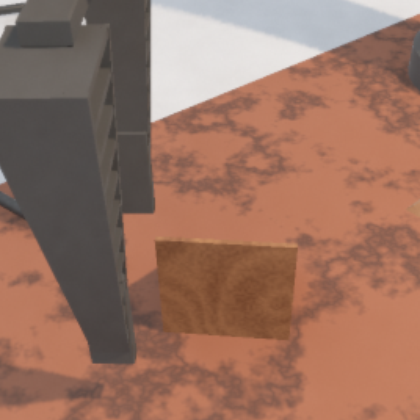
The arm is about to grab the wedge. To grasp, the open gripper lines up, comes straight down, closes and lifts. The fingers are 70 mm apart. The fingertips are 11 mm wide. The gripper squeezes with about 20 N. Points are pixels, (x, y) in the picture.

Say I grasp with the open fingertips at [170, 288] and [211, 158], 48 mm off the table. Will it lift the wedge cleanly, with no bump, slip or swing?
No.
